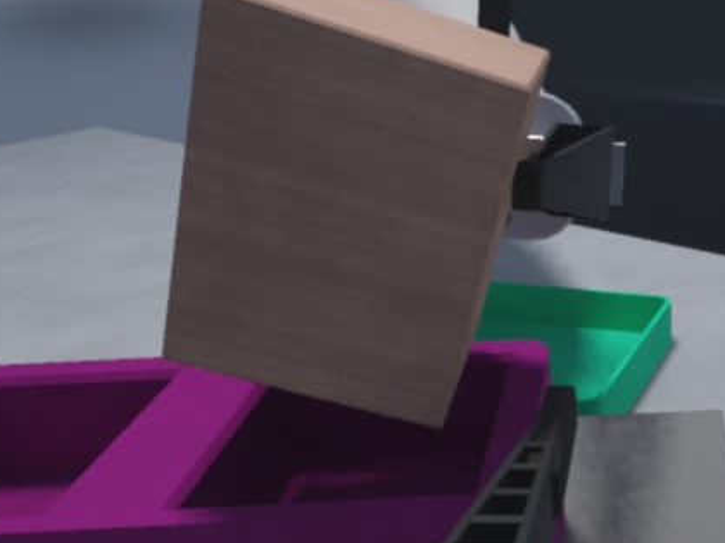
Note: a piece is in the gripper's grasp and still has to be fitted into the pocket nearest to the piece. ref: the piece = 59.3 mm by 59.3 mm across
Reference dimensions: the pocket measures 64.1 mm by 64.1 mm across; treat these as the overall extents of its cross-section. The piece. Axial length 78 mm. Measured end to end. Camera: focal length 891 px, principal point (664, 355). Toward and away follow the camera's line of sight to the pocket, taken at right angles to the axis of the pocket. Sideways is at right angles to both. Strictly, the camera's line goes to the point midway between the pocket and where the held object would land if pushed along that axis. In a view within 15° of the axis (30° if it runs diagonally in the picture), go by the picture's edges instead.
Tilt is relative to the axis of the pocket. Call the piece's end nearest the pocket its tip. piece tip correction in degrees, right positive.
20

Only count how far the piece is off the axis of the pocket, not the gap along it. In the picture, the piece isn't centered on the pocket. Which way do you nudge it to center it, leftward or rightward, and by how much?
Rightward, 1 mm

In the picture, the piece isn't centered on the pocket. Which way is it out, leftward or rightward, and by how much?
Leftward, 1 mm

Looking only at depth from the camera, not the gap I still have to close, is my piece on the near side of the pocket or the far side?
It's on the far side.

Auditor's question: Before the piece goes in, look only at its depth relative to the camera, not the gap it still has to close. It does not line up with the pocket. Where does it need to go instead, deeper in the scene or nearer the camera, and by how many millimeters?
Nearer the camera, 10 mm
